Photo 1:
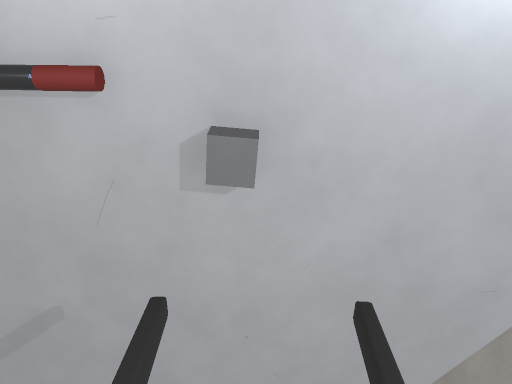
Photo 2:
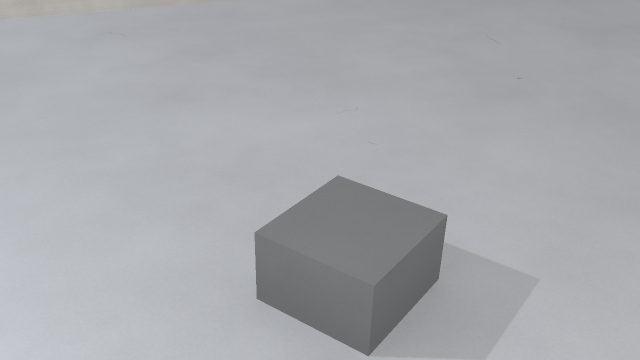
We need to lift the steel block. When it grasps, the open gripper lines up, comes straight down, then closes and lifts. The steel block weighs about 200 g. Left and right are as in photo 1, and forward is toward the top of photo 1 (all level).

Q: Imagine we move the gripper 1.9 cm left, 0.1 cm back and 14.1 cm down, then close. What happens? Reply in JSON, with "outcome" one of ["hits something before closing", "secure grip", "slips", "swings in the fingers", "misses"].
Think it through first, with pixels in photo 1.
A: Open fingertips: (187, 162) and (284, 163)
Their height above the table: 1.7 cm
Way in: clear.
The fingers overlap it by 0.4 cm from their tips.
Width at the pads: 3.4 cm
Once gripped, the pads press on it head-on.
Weight: about 200 g
Center of mass: (232, 157), 0.2 cm horizontally from the middle of where it's gripped
The pads can hold that.
Answer: {"outcome": "secure grip"}
